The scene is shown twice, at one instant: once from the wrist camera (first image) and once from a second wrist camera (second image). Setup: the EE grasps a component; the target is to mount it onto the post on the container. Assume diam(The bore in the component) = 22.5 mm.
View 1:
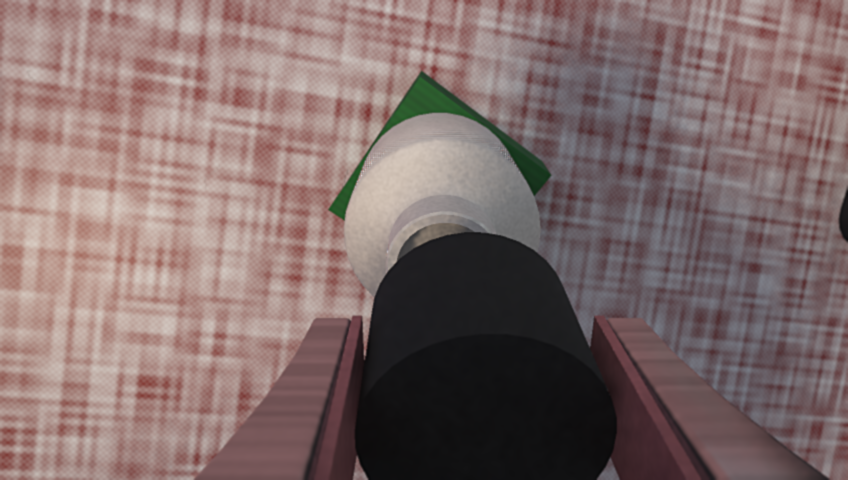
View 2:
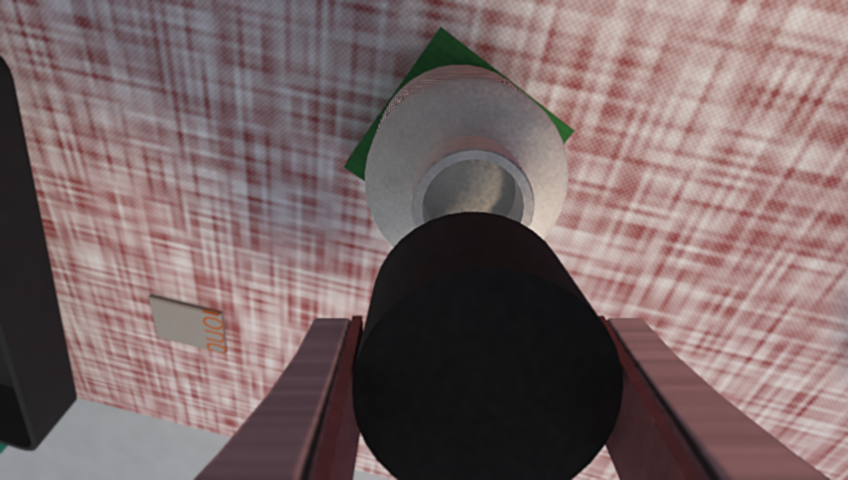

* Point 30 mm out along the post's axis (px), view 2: x=493, y=289
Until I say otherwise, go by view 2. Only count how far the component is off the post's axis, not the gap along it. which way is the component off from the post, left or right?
left
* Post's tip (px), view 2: x=473, y=209
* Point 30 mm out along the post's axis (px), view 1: x=452, y=367
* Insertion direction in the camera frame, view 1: [0.00, -0.37, 0.93]
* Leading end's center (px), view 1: x=469, y=319
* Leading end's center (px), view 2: x=470, y=306
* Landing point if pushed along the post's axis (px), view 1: x=458, y=244
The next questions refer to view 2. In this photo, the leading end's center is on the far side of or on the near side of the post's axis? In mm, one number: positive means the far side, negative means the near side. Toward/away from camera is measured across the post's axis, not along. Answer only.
4.0
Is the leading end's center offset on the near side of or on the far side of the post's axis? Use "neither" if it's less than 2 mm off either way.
Far side
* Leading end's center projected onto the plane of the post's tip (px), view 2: x=458, y=234
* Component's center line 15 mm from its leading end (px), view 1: x=479, y=398
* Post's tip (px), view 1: x=444, y=268
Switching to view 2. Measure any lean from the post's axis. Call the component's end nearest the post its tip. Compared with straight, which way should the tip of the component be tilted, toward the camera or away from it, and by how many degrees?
Toward the camera, 5°
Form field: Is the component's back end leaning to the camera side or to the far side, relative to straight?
The back end leans 5° to the camera side.
